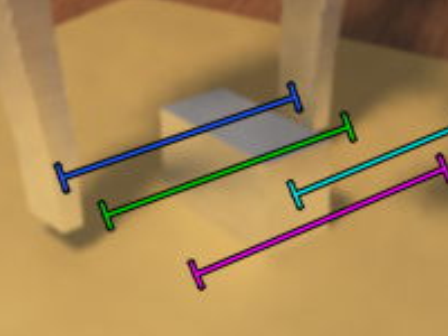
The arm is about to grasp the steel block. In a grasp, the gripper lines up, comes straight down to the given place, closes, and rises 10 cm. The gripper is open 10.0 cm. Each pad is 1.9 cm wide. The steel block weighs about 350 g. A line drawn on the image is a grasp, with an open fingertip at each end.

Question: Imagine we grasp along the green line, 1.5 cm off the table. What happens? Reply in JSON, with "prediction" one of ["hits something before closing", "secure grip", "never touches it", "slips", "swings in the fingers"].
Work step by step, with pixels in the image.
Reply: Open fingertips: (106, 215) and (348, 127)
Way in: clear.
The fingers overlap it by 1.7 cm from their tips.
Width at the pads: 2.5 cm
Once gripped, the pads press on it head-on.
Weight: about 350 g
Center of mass: (243, 168), 0.3 cm horizontally from the middle of where it's gripped
The pads can hold that.
Answer: {"prediction": "secure grip"}
